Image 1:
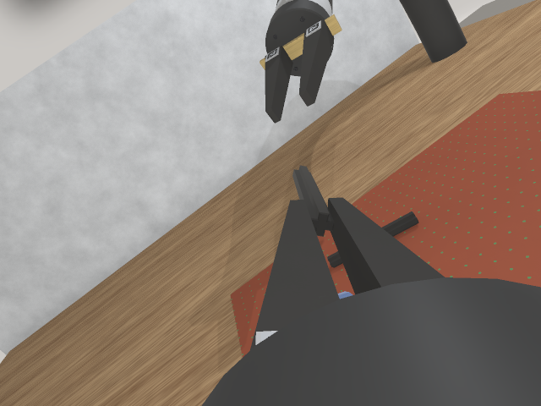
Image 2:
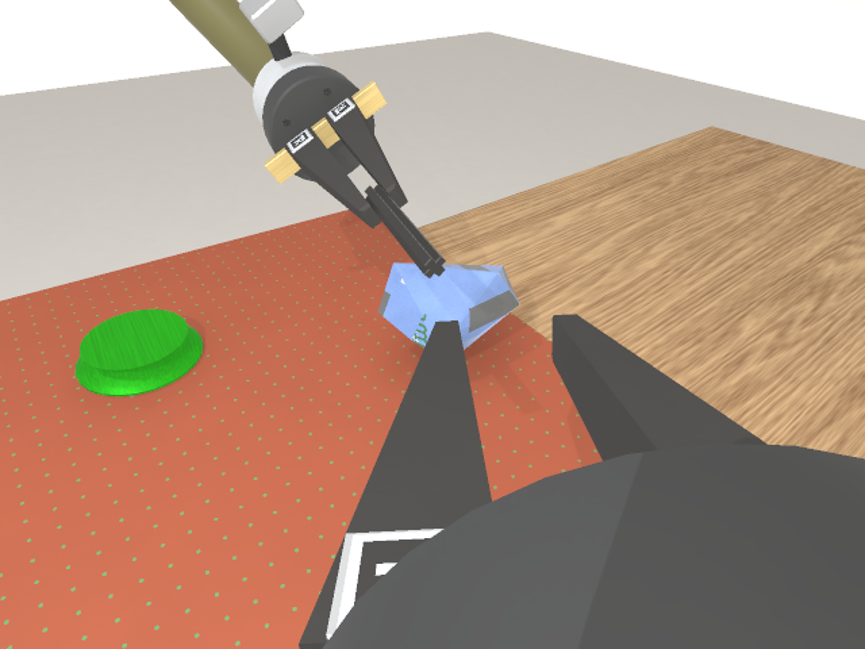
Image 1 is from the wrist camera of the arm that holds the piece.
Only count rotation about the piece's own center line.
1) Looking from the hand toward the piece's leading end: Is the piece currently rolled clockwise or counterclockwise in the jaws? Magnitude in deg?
clockwise, 14°
